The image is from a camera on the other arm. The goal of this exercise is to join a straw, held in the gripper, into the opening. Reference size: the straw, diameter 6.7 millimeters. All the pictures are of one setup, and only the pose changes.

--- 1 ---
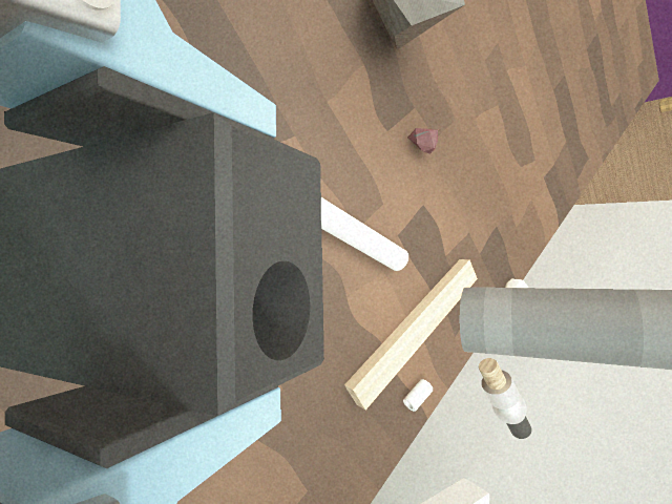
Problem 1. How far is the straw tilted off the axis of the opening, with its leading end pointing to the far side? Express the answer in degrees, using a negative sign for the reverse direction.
0.0
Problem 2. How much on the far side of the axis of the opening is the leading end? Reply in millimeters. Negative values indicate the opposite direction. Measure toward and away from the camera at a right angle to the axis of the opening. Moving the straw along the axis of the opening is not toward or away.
0
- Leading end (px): (465, 319)
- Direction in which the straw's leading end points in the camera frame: [-0.89, 0.03, 0.46]
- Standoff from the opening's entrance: 23 mm

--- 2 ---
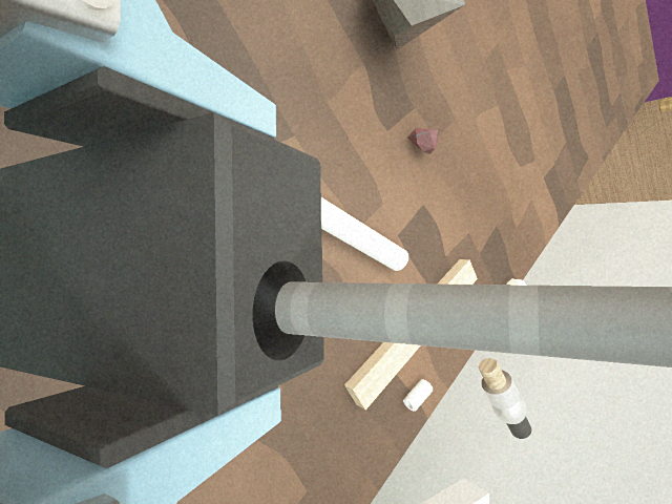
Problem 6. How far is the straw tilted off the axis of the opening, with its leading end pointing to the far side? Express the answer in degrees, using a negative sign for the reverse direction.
0.2
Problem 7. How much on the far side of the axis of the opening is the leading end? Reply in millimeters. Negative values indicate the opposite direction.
0
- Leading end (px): (290, 307)
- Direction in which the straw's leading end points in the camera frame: [-0.88, 0.03, 0.47]
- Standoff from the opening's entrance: 1 mm

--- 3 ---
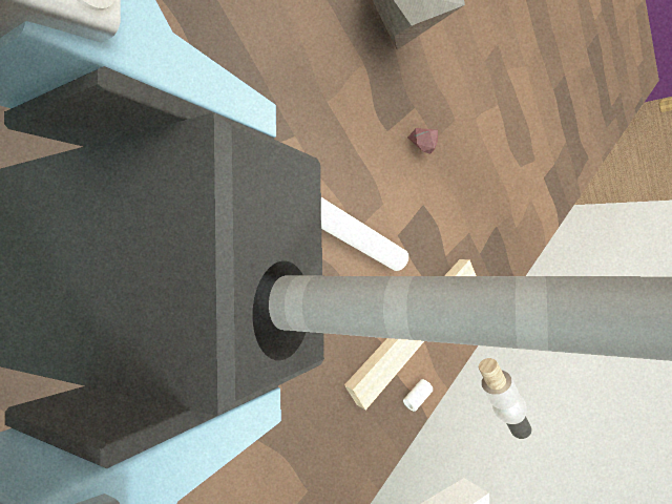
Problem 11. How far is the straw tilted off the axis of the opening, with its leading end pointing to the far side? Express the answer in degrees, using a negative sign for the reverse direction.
0.0
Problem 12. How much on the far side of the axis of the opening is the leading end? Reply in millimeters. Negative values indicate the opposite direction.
-2
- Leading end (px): (285, 302)
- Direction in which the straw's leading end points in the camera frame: [-0.89, 0.03, 0.46]
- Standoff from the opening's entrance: 2 mm

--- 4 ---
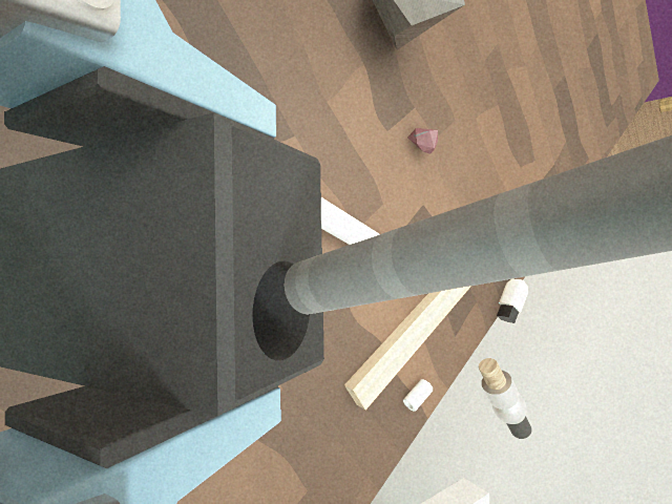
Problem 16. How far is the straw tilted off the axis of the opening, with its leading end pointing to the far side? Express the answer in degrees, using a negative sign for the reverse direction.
20.2
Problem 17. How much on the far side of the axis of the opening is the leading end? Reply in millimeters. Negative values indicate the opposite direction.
-1
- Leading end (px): (306, 287)
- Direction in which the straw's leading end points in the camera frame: [-0.67, 0.22, 0.71]
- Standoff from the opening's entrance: 4 mm

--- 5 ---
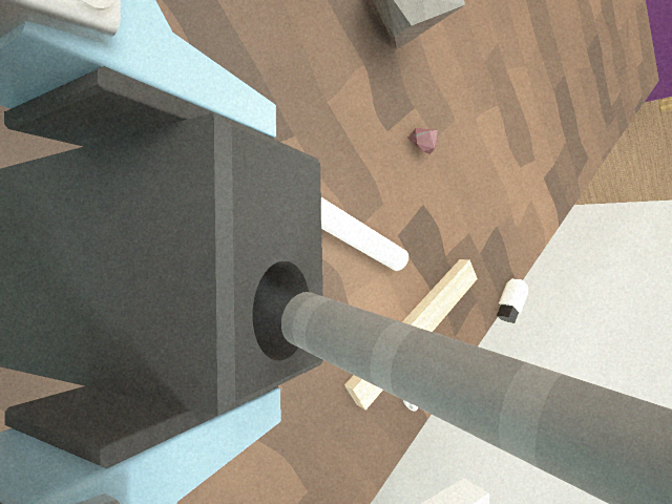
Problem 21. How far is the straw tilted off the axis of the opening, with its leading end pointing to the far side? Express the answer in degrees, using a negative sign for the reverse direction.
17.8
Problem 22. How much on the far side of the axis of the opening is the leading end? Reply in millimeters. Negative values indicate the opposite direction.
-1
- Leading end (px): (303, 318)
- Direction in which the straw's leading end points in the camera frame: [-0.68, -0.13, 0.73]
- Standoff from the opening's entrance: 4 mm

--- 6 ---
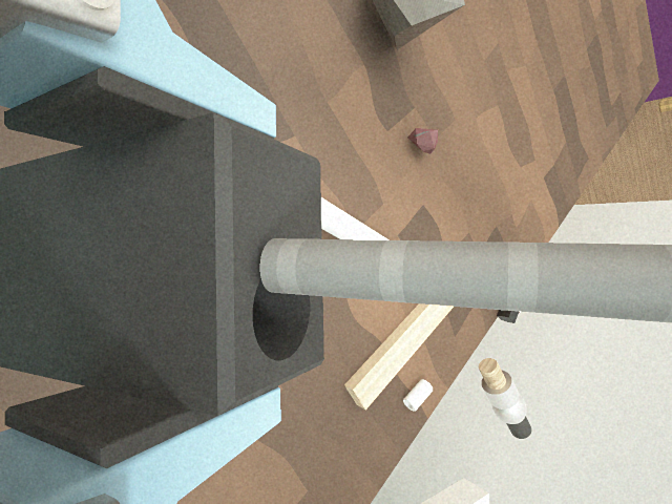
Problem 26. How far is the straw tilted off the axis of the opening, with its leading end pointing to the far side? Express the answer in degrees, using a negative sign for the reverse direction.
-5.8
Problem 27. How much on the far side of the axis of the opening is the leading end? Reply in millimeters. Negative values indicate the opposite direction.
-4
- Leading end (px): (275, 265)
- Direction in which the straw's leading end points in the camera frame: [-0.93, -0.03, 0.37]
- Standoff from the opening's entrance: 1 mm
